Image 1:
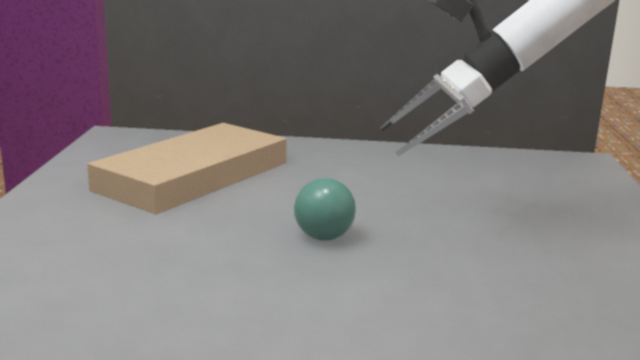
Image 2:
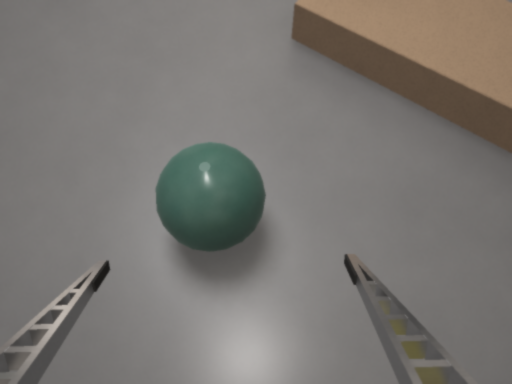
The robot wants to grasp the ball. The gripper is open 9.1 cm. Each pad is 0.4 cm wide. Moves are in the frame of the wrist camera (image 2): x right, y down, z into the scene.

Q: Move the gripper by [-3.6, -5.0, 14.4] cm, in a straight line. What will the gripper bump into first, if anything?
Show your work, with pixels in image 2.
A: Path of the gripper's tip: [227, 261] to [194, 161]
Height above the table: 11.0 cm to 1.1 cm
After 13.7 cm, a finger hits the ball at [262, 180].
Answer: The ball

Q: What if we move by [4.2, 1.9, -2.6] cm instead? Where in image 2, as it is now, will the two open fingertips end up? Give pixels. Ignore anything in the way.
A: [209, 340] and [493, 332]

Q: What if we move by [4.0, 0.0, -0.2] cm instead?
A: [213, 266] and [450, 259]
